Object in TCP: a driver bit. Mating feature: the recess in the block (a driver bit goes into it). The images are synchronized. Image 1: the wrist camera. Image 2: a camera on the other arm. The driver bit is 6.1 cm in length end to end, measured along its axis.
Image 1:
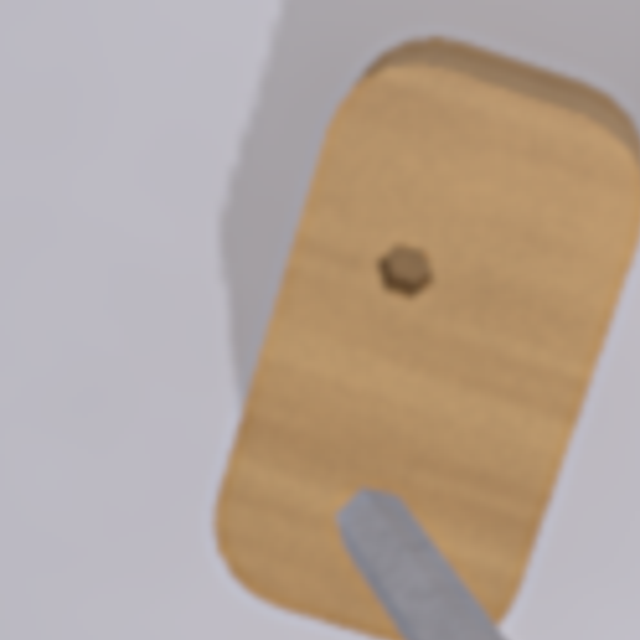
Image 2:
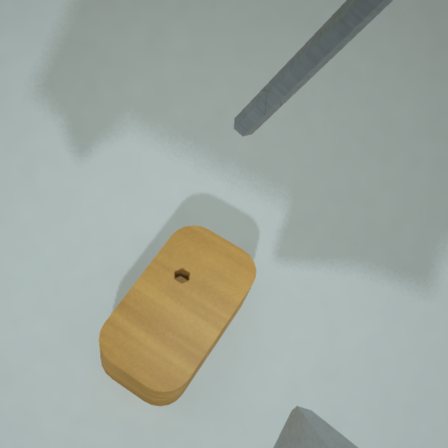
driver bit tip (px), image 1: [370, 520]
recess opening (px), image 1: [405, 271]
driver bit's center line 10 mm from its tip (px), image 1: [411, 578]
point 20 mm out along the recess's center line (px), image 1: [380, 327]
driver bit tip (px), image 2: [242, 127]
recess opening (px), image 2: [182, 275]
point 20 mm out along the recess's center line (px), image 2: [189, 244]
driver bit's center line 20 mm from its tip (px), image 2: [305, 63]
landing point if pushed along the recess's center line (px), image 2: [197, 278]
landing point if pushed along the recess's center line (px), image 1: [459, 265]
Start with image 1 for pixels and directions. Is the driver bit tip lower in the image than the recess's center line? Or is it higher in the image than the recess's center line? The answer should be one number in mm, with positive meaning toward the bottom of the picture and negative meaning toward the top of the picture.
-0.5
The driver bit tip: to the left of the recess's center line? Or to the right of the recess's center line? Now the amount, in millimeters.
4.9 mm right
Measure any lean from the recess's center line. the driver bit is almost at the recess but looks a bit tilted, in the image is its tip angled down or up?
its tip is angled up.
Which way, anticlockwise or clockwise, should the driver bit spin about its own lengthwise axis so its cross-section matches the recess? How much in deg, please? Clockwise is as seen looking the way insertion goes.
0.1 degrees anticlockwise
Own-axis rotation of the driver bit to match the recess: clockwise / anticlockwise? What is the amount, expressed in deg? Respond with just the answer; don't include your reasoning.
0.1 degrees anticlockwise
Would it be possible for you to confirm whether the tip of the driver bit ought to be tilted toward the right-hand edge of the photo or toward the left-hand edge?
It ought to be tilted toward the right-hand edge.
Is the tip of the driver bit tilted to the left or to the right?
The tip is tilted to the left.
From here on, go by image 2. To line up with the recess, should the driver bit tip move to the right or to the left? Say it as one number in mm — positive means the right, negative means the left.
-4.9
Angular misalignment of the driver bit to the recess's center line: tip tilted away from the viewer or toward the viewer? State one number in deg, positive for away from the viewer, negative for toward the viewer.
2.3
